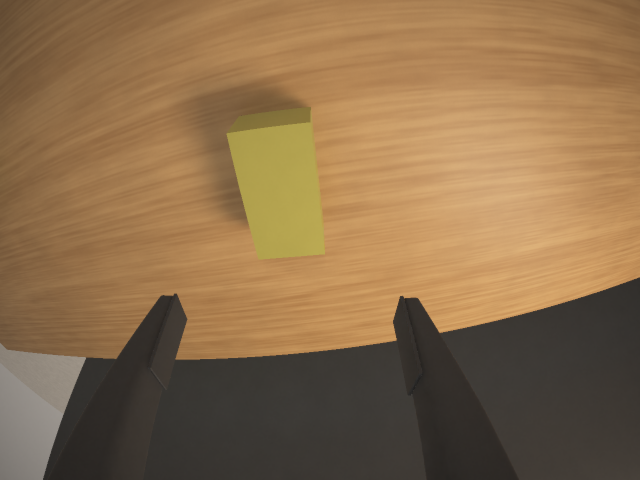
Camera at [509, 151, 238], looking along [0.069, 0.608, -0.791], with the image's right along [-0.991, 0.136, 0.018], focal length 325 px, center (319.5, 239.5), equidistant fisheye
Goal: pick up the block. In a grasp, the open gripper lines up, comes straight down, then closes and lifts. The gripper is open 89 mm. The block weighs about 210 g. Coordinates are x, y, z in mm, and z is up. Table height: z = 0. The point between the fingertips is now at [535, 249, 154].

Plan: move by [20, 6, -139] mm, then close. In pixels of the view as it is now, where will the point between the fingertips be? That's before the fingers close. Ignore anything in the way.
[274, 174]

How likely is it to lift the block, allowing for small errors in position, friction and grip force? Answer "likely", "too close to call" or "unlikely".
likely

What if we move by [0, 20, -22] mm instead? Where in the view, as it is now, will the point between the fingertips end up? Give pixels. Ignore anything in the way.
[297, 301]

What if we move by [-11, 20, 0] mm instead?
[321, 336]

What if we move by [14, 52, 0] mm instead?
[281, 374]

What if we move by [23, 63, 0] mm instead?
[270, 383]

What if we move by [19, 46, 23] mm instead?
[266, 409]

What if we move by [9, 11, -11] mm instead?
[273, 308]

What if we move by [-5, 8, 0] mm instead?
[303, 322]

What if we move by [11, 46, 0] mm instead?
[284, 368]
